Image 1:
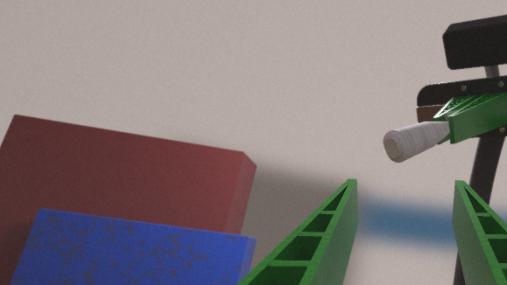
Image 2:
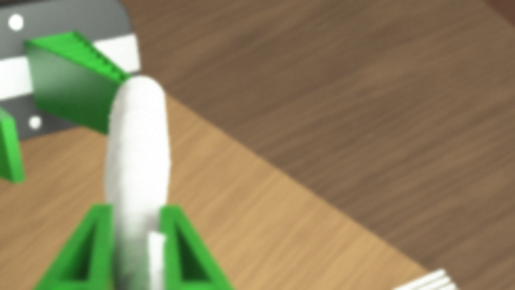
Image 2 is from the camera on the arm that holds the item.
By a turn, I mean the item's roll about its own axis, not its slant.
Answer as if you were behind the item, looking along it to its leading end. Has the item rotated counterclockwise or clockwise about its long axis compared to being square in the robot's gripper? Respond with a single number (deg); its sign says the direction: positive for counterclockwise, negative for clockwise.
-18
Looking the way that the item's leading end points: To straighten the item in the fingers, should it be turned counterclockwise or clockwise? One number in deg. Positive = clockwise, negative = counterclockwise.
-18
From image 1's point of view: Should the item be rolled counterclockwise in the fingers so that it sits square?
No
